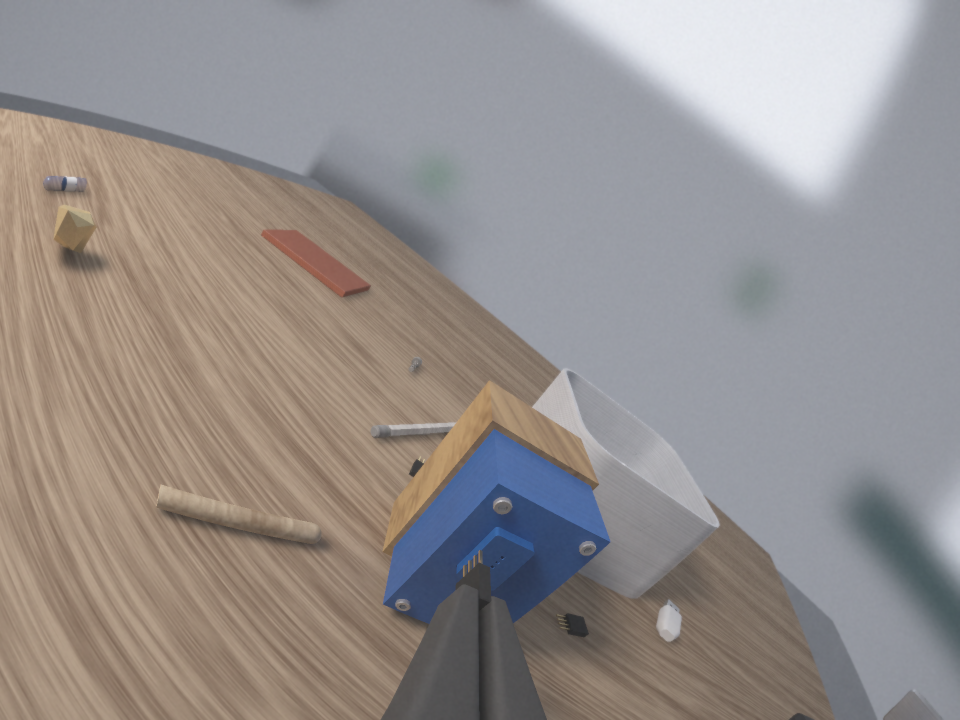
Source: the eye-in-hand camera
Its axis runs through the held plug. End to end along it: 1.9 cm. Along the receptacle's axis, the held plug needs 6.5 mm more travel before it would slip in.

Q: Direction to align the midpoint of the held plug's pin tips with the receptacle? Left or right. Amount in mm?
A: Right, 7 mm
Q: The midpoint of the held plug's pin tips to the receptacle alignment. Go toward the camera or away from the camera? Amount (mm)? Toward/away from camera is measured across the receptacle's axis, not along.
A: Away, 10 mm
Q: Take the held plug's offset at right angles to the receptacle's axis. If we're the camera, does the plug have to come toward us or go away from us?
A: away from us
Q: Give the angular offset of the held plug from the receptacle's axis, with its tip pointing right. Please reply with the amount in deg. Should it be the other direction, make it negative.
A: 0
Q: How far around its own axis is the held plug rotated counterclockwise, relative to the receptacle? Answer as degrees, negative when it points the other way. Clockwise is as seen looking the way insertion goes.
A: 0
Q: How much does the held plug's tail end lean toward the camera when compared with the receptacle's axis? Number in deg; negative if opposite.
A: 0
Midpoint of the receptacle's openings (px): [494, 564]
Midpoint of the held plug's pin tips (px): [472, 558]
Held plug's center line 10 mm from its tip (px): [472, 584]
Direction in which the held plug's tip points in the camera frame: [-0.01, -0.36, 0.93]
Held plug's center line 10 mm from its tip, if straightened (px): [472, 584]
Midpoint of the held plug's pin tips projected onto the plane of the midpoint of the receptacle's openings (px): [472, 543]
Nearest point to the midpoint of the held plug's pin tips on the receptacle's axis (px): [495, 580]
